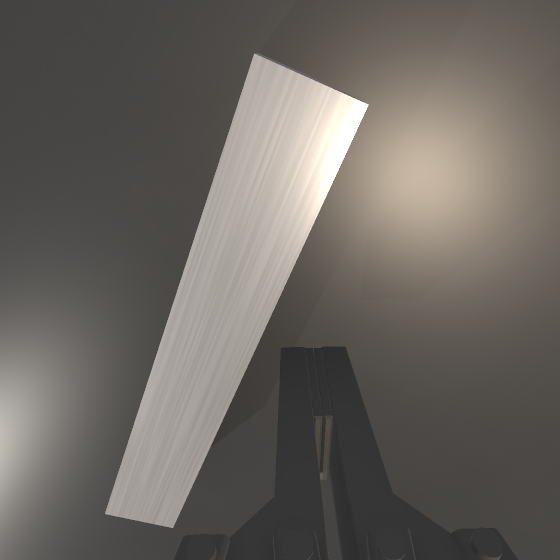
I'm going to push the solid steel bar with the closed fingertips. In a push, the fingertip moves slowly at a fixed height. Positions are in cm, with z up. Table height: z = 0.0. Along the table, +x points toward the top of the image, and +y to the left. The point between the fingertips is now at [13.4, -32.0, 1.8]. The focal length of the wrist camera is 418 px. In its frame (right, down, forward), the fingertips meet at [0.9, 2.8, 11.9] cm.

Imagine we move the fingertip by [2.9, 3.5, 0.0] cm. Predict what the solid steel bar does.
It slides, and turns counterclockwise by about 25° (seen from above).

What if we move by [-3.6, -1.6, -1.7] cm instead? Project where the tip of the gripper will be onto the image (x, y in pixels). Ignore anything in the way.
[349, 420]
